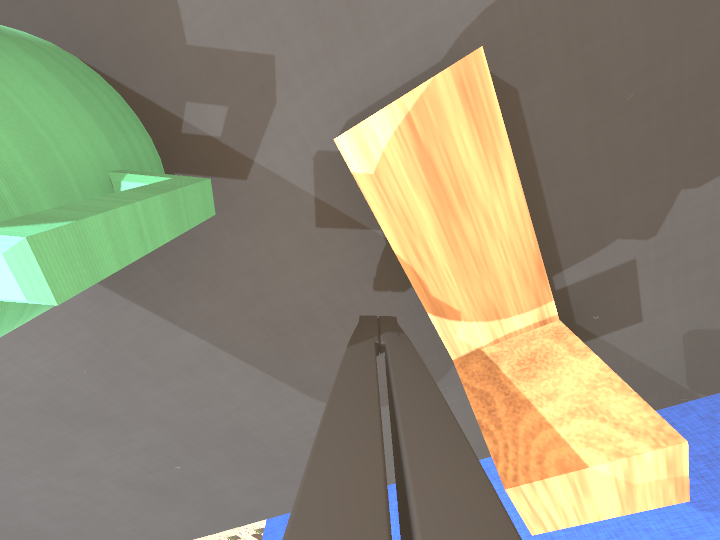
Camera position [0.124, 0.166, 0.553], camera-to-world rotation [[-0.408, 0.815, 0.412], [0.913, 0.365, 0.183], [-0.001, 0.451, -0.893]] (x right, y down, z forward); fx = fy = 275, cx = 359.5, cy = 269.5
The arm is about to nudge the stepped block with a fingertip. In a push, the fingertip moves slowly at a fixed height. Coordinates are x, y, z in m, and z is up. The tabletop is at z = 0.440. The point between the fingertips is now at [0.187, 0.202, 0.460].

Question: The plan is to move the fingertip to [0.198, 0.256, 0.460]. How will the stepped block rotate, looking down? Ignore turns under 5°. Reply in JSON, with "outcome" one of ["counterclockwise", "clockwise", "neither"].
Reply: {"outcome": "counterclockwise"}

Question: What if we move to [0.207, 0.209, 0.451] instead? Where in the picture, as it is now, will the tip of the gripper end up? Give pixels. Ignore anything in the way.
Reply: [370, 345]

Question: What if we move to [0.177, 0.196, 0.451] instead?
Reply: [372, 288]

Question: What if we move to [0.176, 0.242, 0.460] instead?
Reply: [472, 334]
